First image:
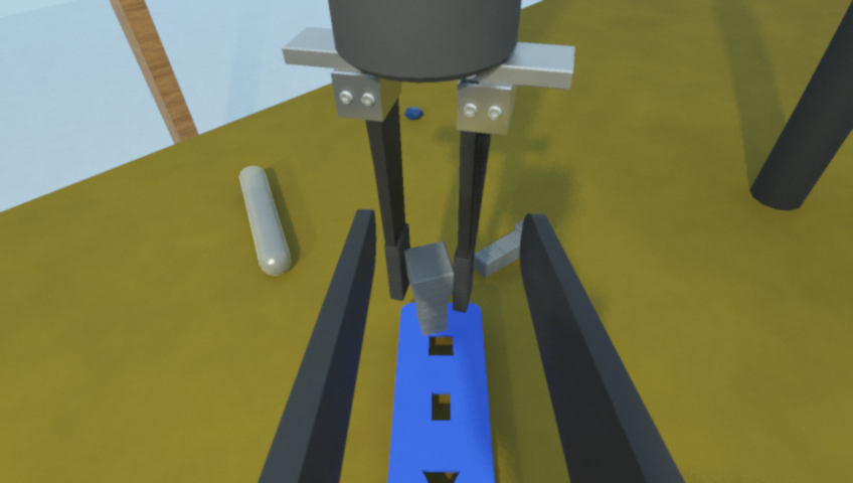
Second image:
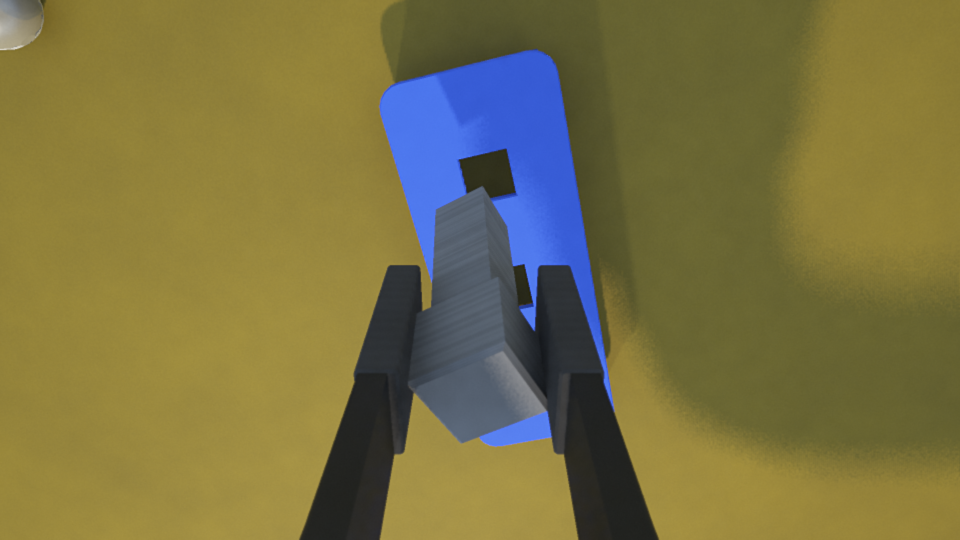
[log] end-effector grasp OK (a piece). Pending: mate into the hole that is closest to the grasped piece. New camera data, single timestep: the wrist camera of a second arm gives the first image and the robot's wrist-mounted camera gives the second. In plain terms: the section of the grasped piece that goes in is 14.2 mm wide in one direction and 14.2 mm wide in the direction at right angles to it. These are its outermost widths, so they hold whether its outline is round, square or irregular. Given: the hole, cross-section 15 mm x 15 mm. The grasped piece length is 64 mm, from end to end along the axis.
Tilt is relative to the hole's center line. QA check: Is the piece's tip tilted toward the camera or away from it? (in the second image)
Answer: The tip is tilted 10° toward the camera.

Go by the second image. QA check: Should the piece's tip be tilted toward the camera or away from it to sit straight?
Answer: The tip should be tilted 10° away from the camera.

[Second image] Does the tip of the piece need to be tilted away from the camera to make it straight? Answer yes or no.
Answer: yes

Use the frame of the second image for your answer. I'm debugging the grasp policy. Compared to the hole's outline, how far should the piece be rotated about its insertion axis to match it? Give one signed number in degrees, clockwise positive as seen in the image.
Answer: 16°

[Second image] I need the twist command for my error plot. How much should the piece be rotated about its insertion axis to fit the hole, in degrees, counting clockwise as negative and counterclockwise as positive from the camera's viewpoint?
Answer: -16°

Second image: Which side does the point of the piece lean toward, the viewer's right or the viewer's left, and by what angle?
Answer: The viewer's left, 2°

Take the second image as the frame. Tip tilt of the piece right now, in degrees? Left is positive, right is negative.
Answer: +2°

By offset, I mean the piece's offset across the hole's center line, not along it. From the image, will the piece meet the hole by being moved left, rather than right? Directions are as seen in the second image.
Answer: No

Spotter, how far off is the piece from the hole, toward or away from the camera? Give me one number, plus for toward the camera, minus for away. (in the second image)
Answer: -3.0 mm

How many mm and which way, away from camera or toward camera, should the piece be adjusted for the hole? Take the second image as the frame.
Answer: 3.0 mm toward the camera.

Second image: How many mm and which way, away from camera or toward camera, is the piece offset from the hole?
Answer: 3.0 mm away from the camera.

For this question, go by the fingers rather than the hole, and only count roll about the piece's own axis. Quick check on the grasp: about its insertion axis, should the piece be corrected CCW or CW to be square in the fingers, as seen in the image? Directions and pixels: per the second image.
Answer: CW

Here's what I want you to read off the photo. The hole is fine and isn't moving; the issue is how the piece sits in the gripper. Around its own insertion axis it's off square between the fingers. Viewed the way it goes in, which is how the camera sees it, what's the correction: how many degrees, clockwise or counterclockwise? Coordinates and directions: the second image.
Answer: 29 degrees clockwise

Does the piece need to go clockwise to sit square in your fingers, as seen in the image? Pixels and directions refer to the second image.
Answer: Yes
